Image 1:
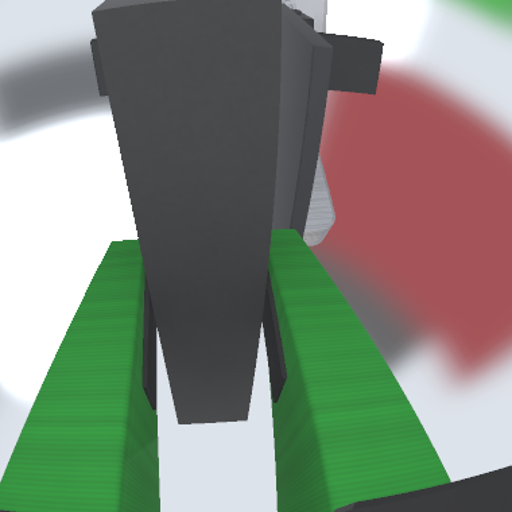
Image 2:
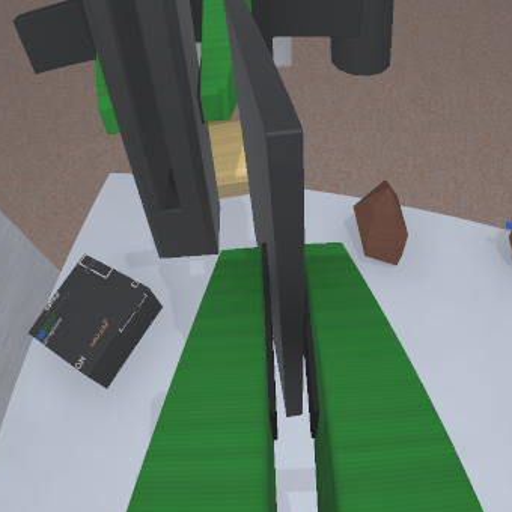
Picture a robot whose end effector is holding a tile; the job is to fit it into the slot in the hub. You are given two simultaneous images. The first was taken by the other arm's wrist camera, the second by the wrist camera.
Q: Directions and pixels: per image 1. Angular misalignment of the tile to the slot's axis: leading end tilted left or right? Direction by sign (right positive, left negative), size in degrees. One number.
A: -5.5
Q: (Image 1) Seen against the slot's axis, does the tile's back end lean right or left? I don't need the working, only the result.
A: Right
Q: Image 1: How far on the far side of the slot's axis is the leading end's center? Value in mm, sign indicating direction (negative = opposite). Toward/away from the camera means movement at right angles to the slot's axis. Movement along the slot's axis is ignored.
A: -5
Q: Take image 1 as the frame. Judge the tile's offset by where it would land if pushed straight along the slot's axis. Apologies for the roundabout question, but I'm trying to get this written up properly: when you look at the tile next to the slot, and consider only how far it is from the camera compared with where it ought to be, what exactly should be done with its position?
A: Move it farther from the camera
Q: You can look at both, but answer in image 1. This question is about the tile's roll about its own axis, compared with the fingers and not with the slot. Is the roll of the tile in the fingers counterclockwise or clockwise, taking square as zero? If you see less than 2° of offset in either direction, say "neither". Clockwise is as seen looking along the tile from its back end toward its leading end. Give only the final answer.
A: neither
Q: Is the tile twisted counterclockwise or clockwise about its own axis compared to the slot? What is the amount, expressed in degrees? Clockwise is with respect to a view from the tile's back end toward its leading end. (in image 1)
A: Counterclockwise, 1.9°
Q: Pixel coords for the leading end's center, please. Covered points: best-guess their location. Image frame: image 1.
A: (302, 203)
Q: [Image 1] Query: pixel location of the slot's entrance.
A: (198, 248)
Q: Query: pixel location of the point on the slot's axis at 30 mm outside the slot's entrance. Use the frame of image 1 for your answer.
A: (191, 165)
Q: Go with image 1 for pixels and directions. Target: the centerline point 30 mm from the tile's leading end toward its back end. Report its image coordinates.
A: (281, 128)
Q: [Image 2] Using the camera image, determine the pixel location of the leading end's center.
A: (249, 130)
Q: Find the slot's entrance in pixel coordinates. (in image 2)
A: (144, 100)
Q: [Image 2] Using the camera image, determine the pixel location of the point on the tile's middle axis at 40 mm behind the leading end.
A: (284, 291)
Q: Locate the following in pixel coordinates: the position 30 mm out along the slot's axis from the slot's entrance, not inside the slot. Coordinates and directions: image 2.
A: (111, 202)
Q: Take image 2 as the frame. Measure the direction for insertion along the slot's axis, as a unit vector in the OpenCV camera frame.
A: [-0.01, -0.87, 0.49]
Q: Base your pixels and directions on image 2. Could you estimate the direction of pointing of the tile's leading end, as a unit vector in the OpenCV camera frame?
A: [-0.11, -0.86, 0.49]
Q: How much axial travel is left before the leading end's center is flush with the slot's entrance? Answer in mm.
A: 0 mm
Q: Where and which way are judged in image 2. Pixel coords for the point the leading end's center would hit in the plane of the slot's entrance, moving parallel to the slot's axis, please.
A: (249, 129)
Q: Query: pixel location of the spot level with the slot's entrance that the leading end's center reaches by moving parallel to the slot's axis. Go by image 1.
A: (302, 204)
